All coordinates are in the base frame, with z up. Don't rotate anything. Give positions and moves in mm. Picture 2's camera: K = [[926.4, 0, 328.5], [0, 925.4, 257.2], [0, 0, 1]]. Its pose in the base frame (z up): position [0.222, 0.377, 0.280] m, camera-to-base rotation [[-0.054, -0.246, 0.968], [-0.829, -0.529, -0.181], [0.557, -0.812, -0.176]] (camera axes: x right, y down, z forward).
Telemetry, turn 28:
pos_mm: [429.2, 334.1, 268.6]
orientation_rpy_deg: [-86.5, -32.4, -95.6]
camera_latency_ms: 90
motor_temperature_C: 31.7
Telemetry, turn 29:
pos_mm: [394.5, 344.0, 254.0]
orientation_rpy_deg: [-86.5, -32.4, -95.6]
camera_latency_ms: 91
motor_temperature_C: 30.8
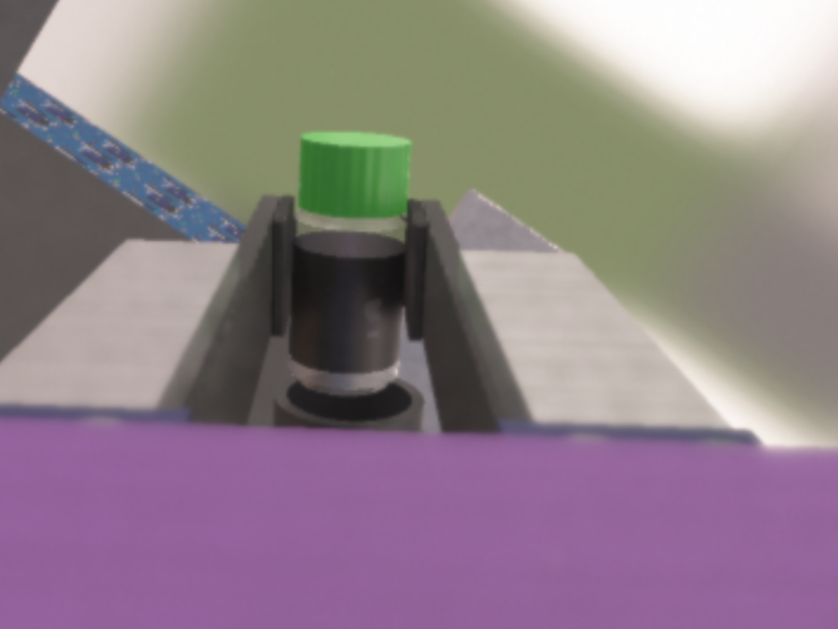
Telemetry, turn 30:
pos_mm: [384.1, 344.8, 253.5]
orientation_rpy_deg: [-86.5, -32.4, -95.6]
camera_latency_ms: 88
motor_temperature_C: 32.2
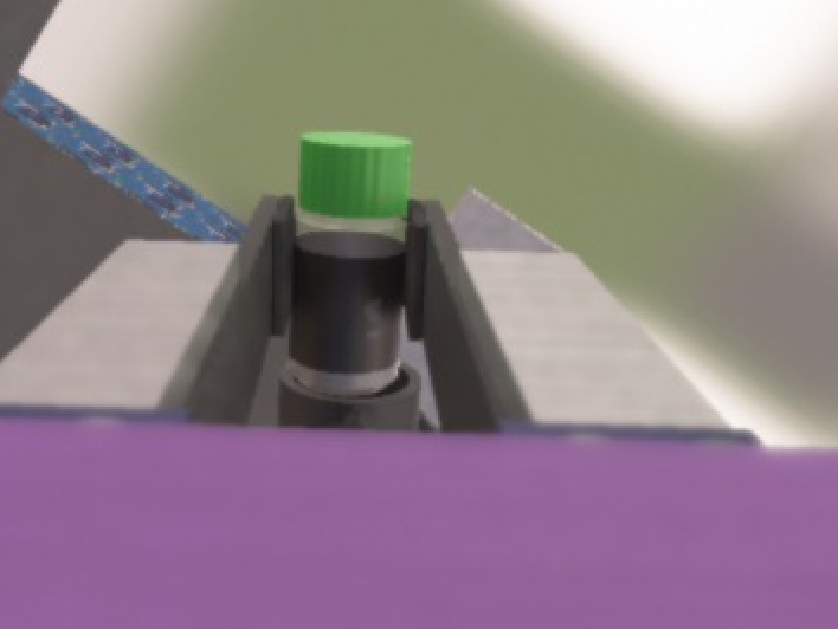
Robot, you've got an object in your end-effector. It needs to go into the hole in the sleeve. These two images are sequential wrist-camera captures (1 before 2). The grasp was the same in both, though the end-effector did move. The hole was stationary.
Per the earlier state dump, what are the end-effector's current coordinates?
[384.1, 344.8, 253.5]

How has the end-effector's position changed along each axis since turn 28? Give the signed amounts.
[-45.1, 10.7, -15.1]

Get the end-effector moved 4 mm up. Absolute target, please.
[384.1, 344.8, 257.5]
